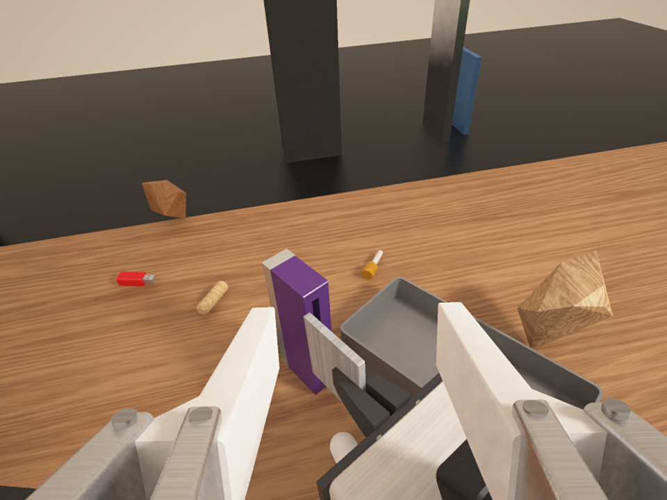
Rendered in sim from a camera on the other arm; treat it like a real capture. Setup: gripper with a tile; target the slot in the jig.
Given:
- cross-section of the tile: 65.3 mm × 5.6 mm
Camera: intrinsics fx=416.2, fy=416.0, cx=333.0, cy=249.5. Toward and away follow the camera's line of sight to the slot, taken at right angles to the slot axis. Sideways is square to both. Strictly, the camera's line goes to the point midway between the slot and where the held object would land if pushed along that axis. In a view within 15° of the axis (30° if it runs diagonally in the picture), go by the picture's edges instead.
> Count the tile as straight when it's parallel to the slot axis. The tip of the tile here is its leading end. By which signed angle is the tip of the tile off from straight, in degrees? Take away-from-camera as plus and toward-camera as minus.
+3°
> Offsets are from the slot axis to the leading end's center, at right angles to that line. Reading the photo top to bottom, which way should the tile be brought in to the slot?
Toward the top
